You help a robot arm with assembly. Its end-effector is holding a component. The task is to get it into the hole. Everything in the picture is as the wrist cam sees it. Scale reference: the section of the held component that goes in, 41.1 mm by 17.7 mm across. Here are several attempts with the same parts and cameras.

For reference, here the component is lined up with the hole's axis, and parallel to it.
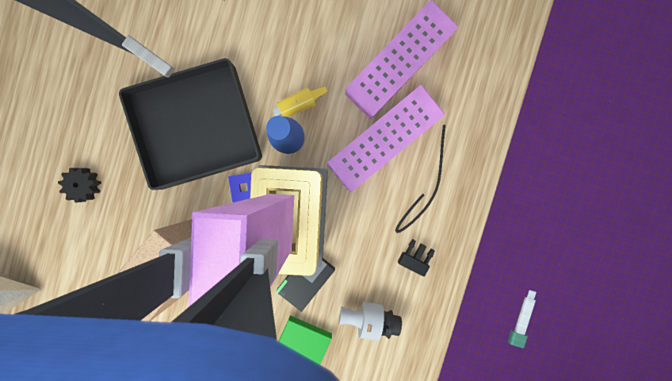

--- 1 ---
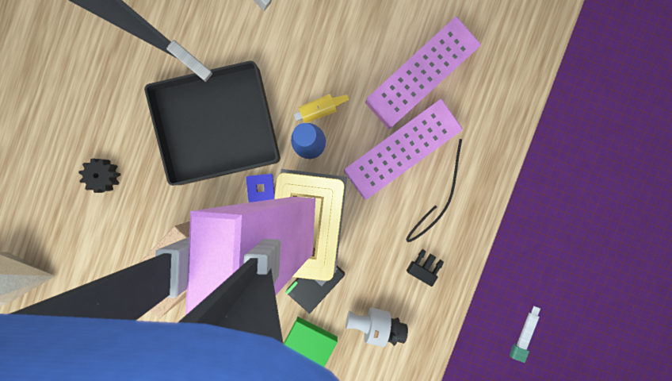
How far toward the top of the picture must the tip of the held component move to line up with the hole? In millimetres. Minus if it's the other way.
-2.6
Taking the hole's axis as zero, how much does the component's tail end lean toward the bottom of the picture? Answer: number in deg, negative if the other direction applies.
-1.1
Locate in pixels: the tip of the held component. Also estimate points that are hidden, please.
(302, 225)

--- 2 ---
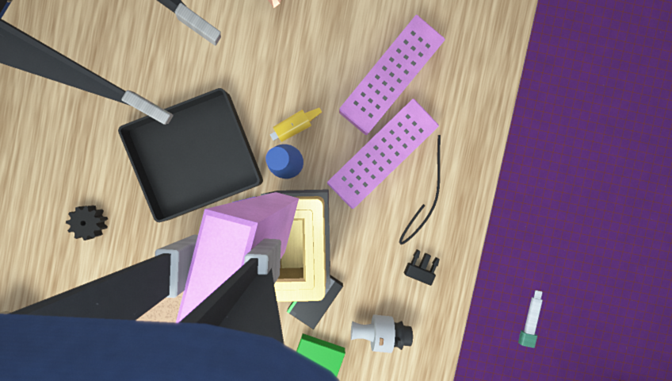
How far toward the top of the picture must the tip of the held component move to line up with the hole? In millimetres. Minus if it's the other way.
-23.2
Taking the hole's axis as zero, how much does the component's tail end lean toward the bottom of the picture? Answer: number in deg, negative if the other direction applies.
0.0
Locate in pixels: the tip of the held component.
(280, 222)

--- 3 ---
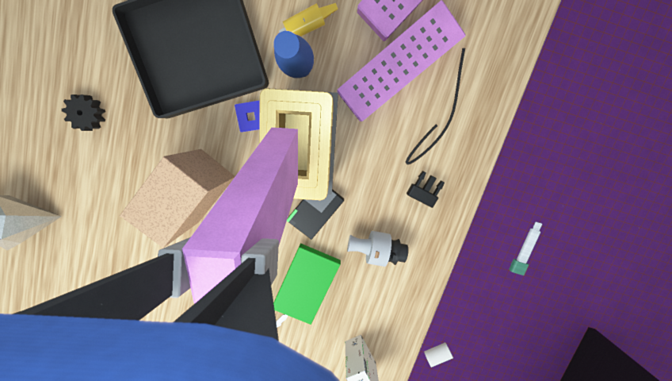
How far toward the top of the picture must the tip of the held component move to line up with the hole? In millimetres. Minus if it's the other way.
+6.4
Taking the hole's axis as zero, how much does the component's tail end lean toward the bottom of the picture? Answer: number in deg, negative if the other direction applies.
+15.5
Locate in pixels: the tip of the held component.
(285, 156)
